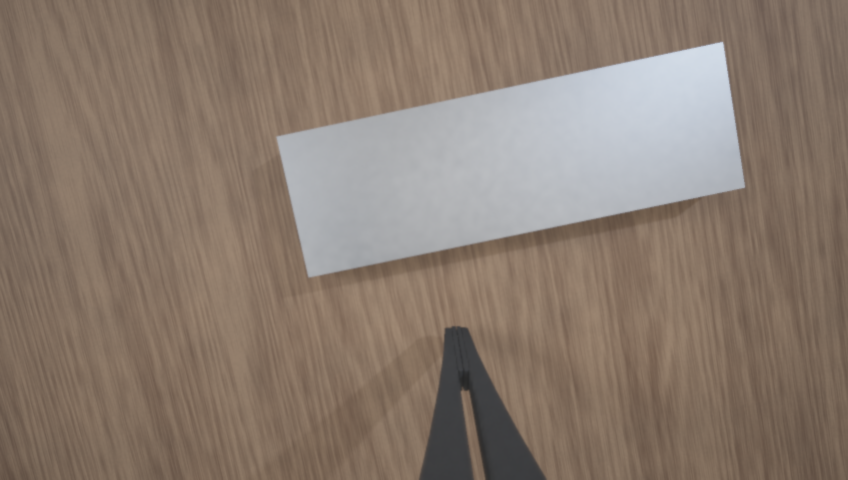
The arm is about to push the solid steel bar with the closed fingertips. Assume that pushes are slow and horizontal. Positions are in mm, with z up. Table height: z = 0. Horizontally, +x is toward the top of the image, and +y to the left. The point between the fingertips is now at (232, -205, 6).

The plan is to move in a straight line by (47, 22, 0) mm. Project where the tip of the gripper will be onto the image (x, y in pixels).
(388, 189)

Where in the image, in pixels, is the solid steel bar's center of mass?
(506, 165)

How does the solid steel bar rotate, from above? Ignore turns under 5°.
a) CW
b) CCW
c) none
a

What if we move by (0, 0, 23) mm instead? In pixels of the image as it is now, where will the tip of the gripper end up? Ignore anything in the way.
(463, 364)

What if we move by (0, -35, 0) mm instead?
(564, 334)

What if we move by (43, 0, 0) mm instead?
(456, 202)
